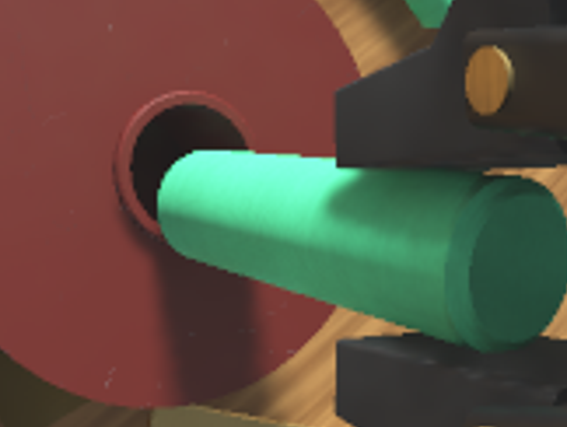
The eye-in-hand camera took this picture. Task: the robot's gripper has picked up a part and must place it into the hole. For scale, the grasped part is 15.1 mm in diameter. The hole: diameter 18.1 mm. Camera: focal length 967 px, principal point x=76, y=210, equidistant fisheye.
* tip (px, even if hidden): x=203, y=204
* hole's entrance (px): x=192, y=168
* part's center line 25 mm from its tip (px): x=297, y=223
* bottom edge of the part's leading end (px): x=204, y=248
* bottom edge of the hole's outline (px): x=196, y=234
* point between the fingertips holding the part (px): x=415, y=251
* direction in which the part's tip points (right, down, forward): [-0.31, -0.09, 0.95]
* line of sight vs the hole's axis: 22.3°
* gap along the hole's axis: 0.8 mm
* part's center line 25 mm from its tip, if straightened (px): x=288, y=203
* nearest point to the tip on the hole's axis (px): x=194, y=168
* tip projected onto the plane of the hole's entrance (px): x=201, y=204
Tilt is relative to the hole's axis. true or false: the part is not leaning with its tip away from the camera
true
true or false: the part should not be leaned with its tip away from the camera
false
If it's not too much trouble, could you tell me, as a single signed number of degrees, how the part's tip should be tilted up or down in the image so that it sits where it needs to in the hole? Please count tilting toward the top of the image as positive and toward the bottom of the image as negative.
-5.3°
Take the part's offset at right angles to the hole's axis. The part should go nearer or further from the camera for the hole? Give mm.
Nearer, 1.1 mm.
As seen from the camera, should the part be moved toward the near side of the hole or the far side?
near
